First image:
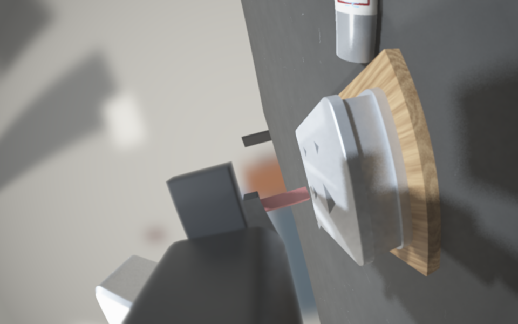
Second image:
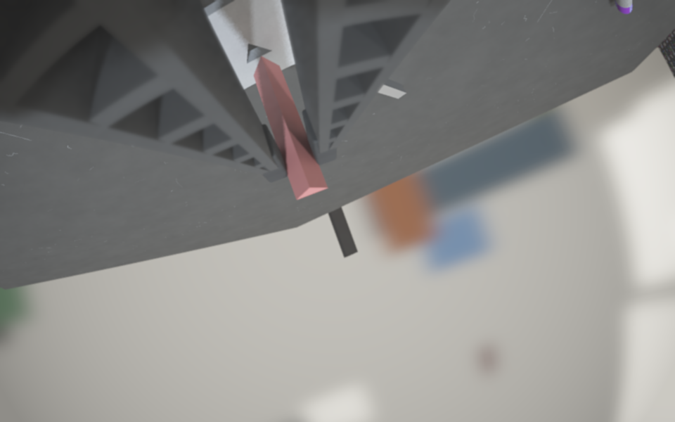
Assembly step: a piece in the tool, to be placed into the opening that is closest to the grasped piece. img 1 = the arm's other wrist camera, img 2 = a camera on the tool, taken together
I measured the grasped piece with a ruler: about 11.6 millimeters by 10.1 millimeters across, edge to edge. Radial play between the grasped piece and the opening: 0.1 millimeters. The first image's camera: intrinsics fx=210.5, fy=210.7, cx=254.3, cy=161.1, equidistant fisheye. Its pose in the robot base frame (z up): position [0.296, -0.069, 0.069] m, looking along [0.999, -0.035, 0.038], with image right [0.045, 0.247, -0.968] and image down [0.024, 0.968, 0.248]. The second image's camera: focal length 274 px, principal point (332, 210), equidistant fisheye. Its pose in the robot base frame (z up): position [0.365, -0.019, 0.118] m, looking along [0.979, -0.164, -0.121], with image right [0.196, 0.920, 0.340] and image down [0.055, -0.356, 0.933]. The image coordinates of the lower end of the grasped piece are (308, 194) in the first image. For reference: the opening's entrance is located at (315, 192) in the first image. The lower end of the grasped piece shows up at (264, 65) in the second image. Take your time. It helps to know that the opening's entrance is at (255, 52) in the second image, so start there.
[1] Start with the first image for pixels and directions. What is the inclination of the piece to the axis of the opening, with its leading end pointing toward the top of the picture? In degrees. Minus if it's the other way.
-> 1
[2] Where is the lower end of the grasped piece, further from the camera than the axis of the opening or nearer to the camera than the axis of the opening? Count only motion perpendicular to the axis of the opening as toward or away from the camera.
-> further
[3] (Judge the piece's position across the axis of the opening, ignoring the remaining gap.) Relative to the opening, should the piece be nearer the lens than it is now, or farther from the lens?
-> Nearer
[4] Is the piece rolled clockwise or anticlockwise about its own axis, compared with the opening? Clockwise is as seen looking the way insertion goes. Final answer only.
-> clockwise
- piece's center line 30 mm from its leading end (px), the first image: (270, 205)
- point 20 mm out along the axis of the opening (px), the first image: (289, 200)
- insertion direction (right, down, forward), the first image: [0.97, -0.25, -0.04]
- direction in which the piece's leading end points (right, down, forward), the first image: [0.96, -0.27, -0.04]
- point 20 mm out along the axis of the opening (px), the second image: (267, 89)
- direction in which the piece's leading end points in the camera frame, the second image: [-0.36, -0.92, 0.12]
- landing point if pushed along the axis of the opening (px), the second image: (262, 58)
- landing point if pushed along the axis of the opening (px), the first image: (313, 193)
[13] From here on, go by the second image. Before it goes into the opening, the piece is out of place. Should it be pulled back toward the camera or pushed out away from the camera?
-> Pulled back
